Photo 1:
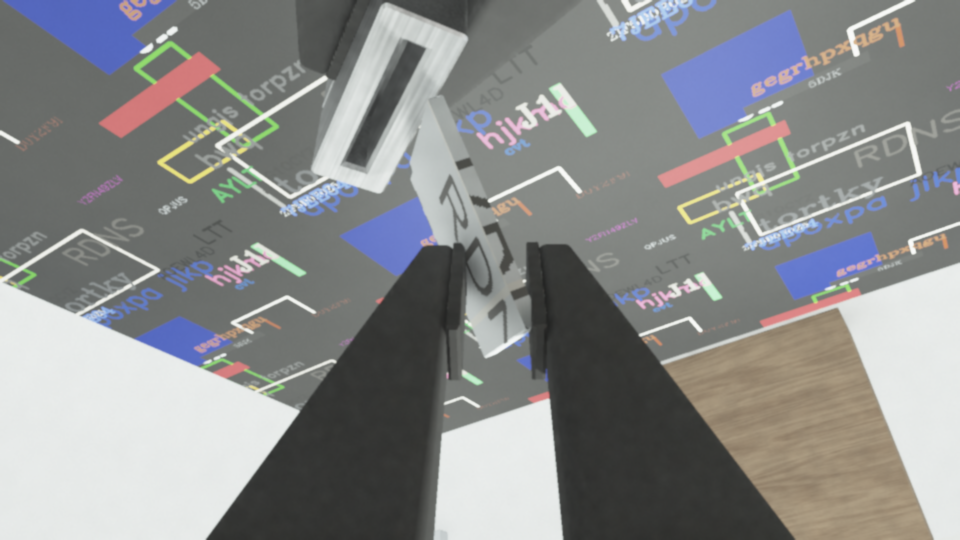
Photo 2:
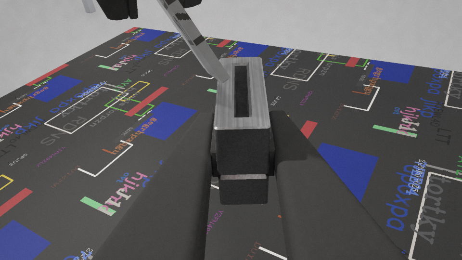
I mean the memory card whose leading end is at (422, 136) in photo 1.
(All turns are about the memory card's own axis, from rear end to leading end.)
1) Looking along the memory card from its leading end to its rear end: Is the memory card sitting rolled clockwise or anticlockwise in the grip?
Anticlockwise
